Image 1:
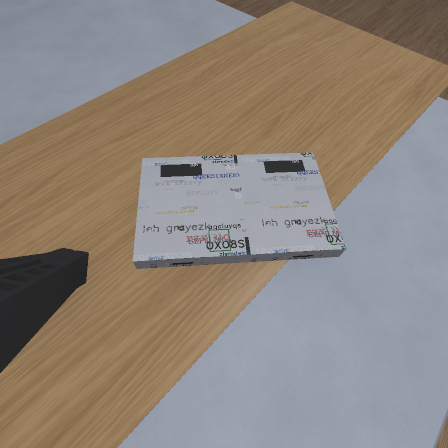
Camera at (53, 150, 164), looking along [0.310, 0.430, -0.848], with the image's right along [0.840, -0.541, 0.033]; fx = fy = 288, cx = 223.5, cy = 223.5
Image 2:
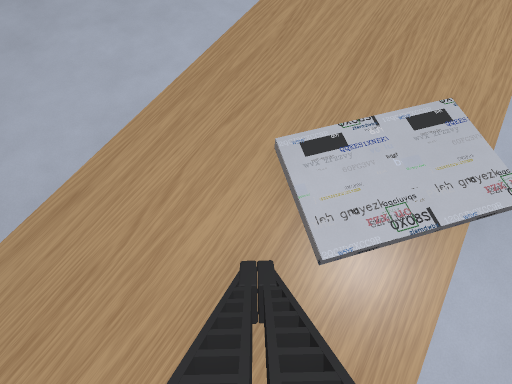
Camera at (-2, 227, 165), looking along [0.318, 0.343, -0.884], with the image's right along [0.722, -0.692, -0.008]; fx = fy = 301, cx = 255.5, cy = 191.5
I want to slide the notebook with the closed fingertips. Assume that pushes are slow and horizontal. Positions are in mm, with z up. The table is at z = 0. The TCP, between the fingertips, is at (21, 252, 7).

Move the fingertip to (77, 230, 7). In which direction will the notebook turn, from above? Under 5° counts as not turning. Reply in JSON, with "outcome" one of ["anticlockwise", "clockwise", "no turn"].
{"outcome": "anticlockwise"}

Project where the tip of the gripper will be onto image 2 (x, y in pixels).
(358, 234)

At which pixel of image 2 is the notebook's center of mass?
(392, 172)

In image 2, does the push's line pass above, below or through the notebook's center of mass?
Below it
